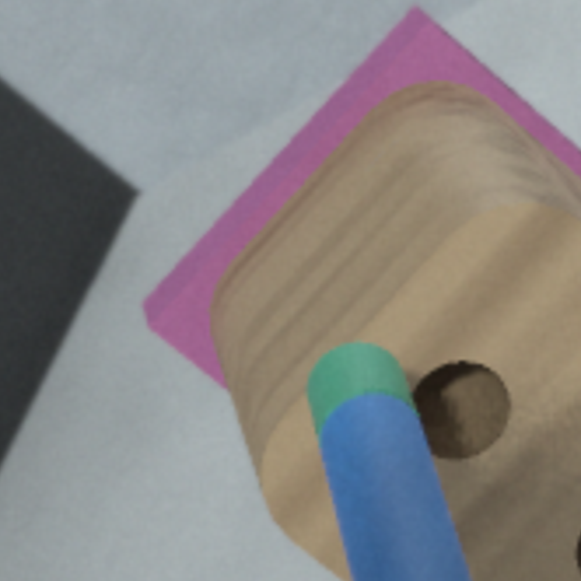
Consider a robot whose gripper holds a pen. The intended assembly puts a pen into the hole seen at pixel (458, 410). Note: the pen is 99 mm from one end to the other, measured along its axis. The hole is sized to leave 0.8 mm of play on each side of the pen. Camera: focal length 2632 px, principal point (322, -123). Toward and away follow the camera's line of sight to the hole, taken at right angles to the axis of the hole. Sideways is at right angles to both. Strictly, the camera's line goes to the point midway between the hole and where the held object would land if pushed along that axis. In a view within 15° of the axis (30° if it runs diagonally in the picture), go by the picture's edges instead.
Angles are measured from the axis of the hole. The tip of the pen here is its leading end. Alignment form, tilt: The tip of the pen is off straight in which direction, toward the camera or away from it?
The tip is off straight by 2° toward the camera.
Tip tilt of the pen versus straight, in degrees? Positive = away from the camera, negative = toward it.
-2°
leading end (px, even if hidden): (354, 381)
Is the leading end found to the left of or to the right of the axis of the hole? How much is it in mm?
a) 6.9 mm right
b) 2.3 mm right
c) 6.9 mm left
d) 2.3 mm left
c
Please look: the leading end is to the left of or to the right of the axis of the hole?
left
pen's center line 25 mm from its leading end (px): (400, 542)
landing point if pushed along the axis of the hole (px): (308, 278)
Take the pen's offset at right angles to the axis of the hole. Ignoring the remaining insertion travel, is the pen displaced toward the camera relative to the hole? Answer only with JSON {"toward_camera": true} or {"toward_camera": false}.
{"toward_camera": true}
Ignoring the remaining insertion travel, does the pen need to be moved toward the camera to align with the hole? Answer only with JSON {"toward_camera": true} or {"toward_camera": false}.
{"toward_camera": false}
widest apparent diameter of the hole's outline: 106 px
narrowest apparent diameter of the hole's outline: 95 px
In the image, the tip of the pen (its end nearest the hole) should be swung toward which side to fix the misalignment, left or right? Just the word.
left
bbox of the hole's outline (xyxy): [407, 361, 510, 459]
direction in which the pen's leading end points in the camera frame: [-0.12, -0.28, 0.95]
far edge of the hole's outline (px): (479, 453)
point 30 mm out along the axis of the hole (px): (540, 566)
